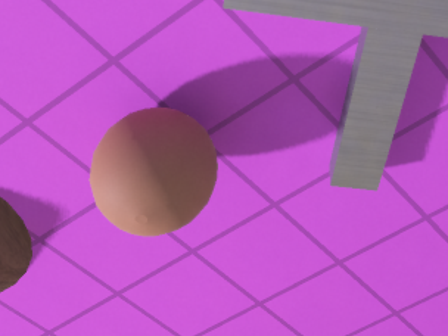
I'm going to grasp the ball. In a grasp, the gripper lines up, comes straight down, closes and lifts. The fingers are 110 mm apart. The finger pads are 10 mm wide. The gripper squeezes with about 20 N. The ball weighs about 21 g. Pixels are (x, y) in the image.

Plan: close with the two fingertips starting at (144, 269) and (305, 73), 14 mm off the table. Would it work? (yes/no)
no
